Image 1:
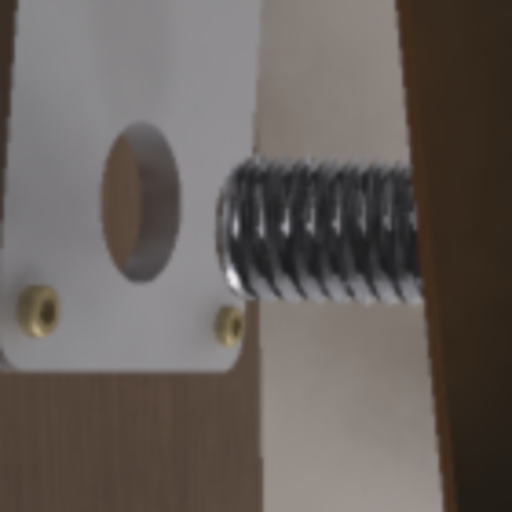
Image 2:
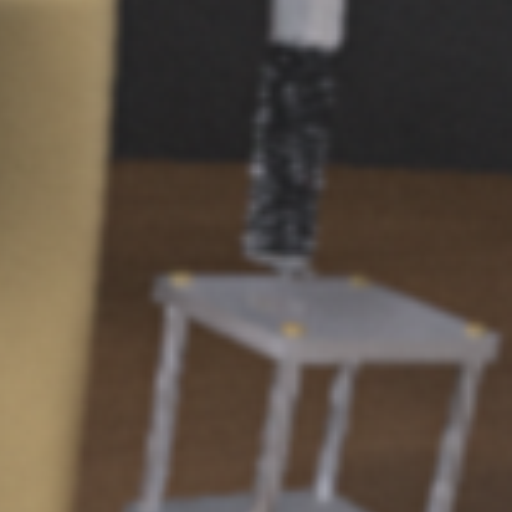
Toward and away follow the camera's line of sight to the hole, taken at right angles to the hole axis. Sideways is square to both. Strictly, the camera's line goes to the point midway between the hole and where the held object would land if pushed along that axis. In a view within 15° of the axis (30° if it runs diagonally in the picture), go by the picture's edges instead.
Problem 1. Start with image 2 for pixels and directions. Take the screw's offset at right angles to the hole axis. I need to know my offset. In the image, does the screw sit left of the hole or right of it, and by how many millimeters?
Left of it, 1.6 mm
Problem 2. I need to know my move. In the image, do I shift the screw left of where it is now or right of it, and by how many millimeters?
Right of it, 1.6 mm
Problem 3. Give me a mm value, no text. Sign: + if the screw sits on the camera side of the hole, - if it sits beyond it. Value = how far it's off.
1.9
